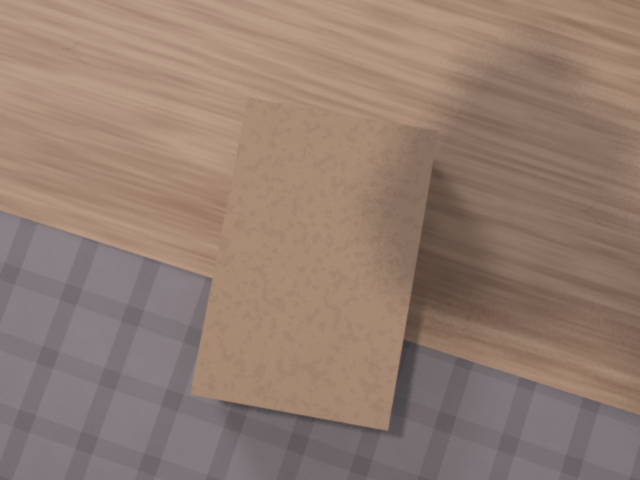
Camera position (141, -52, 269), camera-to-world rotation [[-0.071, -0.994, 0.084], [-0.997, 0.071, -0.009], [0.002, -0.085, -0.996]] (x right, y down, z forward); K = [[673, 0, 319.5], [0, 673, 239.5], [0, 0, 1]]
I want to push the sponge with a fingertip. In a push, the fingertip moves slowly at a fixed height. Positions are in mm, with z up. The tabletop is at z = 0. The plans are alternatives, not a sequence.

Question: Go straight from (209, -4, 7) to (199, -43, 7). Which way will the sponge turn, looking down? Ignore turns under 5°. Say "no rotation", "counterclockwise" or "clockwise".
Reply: clockwise

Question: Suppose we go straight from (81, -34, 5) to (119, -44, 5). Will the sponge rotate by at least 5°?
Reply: No

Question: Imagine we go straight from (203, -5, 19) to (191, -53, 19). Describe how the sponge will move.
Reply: It slides, and turns clockwise by about 25° (seen from above).
